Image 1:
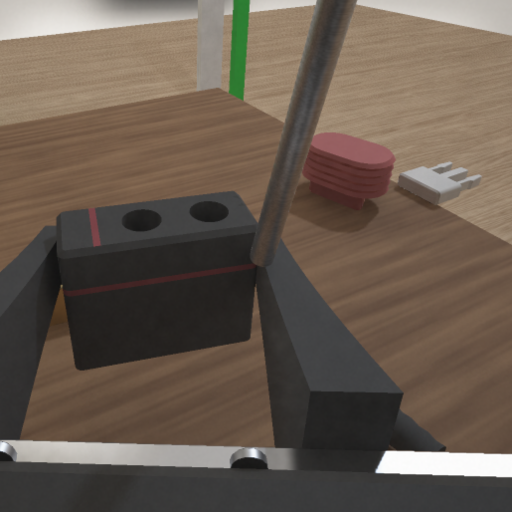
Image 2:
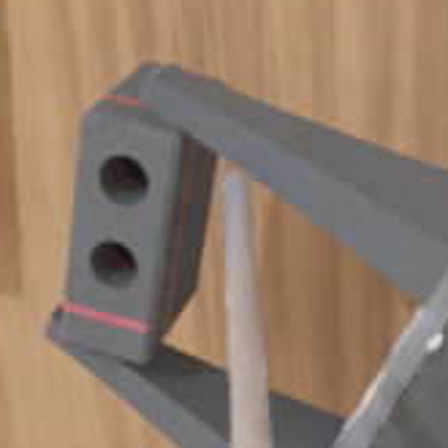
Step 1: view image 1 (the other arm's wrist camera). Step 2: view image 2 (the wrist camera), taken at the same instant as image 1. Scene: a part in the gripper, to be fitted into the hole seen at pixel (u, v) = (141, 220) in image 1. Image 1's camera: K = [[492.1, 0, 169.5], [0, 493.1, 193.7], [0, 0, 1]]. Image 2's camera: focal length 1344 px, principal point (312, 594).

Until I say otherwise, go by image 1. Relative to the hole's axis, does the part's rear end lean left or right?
right

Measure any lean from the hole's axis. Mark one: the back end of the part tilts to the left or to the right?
right
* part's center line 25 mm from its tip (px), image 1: (286, 171)
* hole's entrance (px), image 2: (113, 264)
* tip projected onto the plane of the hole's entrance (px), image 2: (237, 183)

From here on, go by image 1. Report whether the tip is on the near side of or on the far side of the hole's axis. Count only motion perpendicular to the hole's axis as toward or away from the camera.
near side

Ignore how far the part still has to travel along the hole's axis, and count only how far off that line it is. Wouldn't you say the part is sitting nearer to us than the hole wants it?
Yes

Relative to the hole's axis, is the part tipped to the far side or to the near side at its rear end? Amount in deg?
15 degrees to the near side

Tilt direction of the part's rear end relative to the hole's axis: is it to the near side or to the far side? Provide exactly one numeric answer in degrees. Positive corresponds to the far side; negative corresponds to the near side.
-15
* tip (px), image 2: (236, 184)
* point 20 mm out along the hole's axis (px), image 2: (79, 305)
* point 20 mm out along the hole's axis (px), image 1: (137, 145)
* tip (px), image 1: (261, 257)
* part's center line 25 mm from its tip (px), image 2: (240, 240)
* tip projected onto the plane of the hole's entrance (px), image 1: (261, 260)
